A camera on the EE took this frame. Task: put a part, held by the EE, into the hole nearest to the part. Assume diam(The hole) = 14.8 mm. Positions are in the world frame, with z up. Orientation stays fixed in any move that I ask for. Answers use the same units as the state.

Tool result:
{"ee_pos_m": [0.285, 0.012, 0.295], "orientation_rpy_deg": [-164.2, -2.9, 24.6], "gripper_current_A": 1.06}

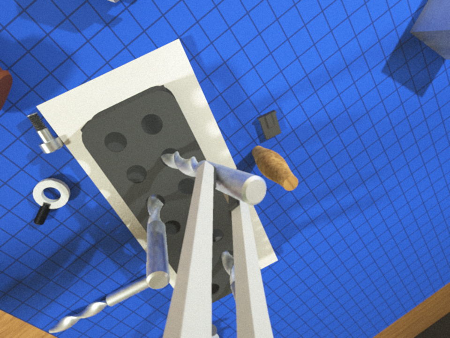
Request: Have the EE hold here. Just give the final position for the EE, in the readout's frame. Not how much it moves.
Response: [0.285, 0.012, 0.295]
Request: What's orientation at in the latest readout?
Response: [-164.2, -2.9, 24.6]
